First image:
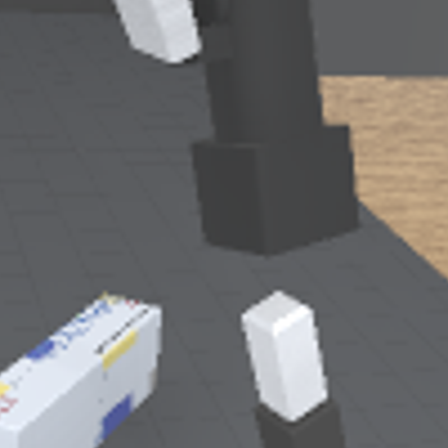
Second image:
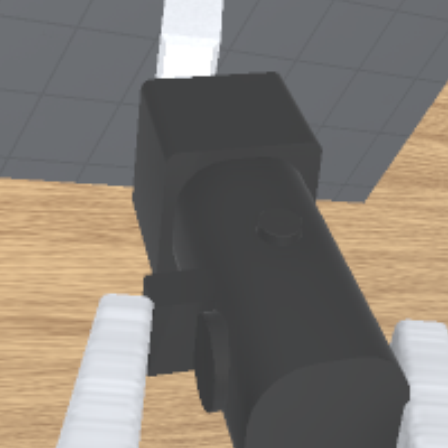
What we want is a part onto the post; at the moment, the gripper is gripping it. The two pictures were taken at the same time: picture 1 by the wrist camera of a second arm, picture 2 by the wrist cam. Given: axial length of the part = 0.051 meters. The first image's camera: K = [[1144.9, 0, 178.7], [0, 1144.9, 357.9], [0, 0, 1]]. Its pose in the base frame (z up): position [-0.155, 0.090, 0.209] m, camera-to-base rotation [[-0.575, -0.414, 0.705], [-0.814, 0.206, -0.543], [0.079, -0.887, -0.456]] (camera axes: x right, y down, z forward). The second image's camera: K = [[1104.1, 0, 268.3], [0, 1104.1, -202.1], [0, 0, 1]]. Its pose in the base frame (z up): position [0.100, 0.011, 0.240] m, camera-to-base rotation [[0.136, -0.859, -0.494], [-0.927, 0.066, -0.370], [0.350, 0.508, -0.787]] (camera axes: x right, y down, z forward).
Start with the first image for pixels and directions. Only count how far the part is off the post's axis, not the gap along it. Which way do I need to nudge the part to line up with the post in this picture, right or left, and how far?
Left, 3.4 mm
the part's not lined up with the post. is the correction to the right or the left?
to the left
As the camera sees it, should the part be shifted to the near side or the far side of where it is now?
the near side
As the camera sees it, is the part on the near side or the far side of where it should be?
the far side
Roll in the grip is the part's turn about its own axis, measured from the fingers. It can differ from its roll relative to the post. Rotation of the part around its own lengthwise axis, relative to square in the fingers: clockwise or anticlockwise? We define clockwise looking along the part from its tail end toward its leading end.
anticlockwise
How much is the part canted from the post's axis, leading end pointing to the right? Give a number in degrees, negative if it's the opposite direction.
-4
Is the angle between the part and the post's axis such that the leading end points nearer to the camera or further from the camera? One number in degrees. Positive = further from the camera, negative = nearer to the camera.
-20
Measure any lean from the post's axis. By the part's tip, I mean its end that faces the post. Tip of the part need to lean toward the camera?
No
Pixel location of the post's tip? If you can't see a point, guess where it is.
[275, 308]
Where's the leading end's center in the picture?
[281, 236]
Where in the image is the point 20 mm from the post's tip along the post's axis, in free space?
[255, 214]
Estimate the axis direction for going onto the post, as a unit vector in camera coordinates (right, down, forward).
[0.21, 0.76, 0.62]
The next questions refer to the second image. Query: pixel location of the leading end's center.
[206, 138]
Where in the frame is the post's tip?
[187, 63]
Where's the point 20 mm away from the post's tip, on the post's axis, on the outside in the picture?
[177, 168]
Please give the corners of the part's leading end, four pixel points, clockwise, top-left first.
[140, 78], [282, 70], [268, 193], [131, 206]
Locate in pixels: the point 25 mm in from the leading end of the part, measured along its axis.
[255, 256]
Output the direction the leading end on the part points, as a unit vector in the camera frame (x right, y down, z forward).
[-0.28, -0.28, 0.92]
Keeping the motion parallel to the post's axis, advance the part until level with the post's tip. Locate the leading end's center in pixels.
[211, 69]
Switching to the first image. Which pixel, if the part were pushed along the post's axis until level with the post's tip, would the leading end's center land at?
[293, 299]
